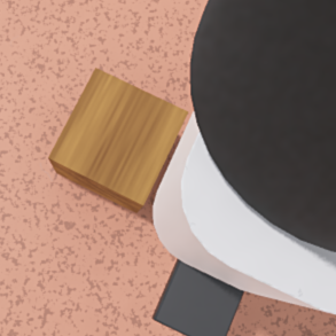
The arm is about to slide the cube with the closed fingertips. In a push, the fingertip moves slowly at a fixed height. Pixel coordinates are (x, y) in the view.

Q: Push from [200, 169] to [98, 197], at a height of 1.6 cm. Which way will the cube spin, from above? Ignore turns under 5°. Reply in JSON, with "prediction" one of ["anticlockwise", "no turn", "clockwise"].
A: {"prediction": "clockwise"}
